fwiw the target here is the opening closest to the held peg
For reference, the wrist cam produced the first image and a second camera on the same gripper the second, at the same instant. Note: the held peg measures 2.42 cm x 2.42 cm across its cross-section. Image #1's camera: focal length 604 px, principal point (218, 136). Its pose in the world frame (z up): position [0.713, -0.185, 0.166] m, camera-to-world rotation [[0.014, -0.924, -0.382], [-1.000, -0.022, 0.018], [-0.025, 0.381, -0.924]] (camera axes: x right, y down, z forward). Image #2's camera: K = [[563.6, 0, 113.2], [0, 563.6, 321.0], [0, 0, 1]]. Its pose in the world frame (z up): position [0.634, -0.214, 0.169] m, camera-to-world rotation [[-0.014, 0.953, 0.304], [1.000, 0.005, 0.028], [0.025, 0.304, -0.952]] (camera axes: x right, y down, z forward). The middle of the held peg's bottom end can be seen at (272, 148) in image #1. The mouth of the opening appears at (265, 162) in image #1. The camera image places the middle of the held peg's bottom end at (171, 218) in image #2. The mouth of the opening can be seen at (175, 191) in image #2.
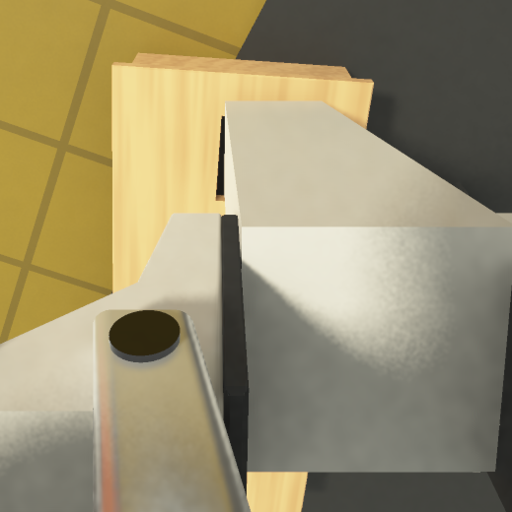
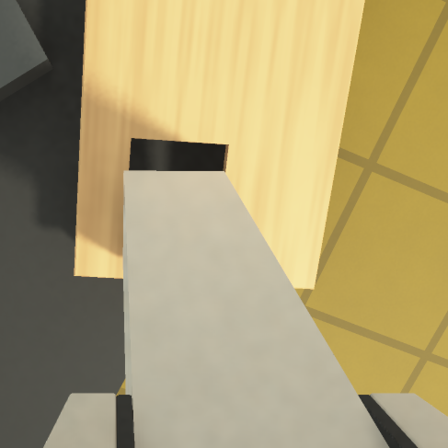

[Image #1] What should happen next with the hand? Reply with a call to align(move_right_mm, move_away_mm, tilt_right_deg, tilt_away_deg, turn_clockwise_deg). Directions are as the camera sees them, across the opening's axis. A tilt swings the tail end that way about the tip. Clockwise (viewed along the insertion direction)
align(-2.4, 6.0, -3, 12, 4)
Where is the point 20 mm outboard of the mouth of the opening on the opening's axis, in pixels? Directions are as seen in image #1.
(268, 198)
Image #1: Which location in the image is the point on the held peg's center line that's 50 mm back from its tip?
(299, 204)
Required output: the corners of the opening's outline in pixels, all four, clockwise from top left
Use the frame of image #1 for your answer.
(221, 115), (317, 122), (306, 206), (215, 200)
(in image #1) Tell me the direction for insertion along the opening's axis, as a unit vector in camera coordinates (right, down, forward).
[0.03, -0.38, 0.92]
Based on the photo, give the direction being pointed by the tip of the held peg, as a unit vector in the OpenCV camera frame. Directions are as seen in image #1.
[0.00, -0.17, 0.99]
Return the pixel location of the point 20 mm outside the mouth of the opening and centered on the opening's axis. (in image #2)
(187, 199)
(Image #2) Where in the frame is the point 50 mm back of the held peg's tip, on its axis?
(195, 318)
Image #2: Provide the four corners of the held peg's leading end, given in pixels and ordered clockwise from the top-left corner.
(123, 170), (224, 171), (214, 262), (122, 262)
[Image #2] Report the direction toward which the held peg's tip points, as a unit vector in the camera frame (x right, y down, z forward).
[0.00, -0.51, 0.86]
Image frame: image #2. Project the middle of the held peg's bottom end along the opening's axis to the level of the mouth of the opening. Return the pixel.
(168, 216)
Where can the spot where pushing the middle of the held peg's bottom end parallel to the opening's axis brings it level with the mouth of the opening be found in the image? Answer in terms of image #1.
(271, 140)
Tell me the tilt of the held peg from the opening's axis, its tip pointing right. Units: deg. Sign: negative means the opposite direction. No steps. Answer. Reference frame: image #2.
1.7
